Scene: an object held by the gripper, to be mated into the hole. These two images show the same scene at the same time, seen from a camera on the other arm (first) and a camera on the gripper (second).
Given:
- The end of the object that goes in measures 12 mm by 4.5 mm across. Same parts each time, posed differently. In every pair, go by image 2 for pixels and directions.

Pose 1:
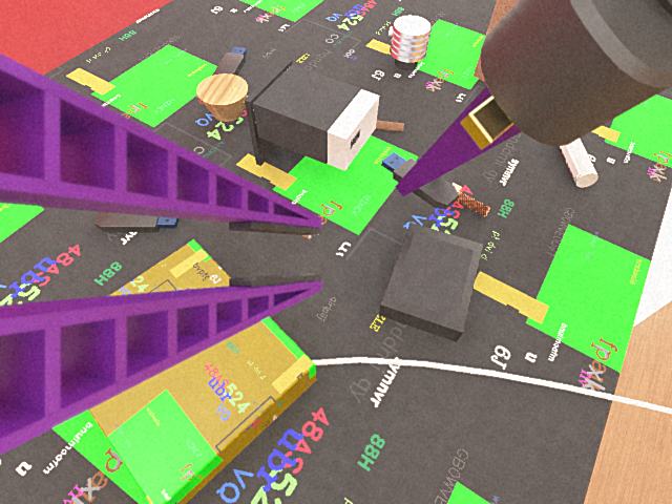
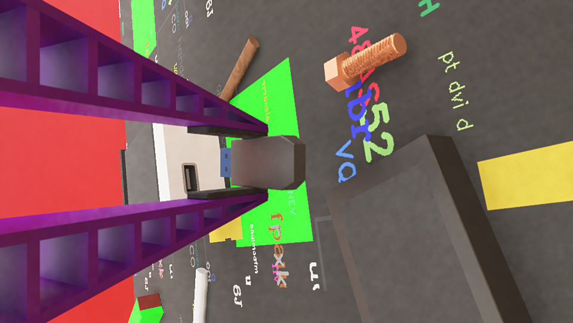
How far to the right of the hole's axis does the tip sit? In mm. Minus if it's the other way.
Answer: 6
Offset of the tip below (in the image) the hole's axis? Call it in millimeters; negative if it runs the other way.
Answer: -1
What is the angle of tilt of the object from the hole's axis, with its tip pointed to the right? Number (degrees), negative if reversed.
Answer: -2
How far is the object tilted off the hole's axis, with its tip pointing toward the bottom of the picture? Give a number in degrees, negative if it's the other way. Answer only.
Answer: -17
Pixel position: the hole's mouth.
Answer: (190, 178)
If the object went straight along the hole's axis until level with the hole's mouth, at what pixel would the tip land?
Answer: (202, 177)

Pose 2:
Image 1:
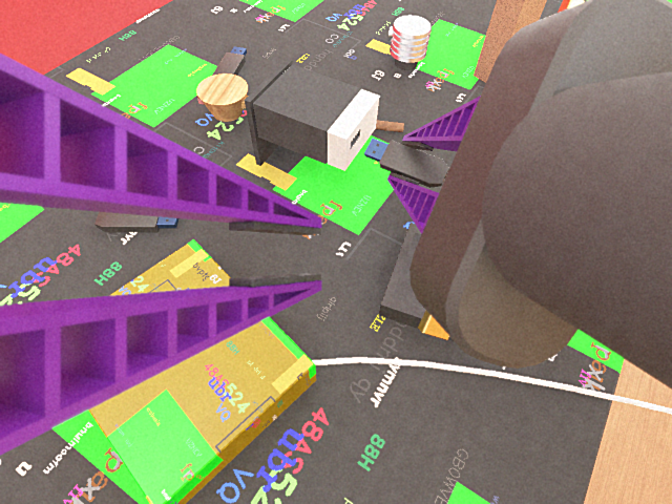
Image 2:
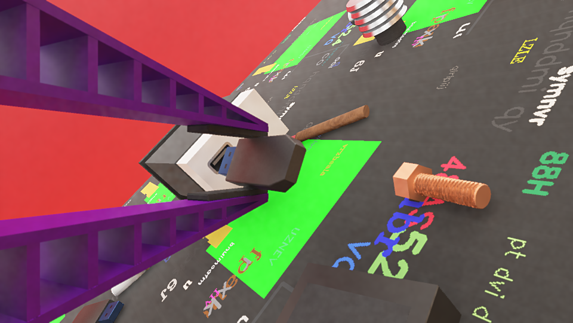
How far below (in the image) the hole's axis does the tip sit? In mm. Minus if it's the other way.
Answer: 2
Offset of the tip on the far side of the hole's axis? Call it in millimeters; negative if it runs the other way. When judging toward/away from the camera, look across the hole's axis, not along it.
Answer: -3
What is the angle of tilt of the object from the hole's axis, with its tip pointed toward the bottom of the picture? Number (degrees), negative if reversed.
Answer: 0
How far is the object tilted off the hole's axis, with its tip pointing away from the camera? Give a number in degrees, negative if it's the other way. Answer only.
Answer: 2
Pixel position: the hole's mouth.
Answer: (222, 157)
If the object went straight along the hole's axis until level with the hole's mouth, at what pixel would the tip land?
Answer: (216, 161)
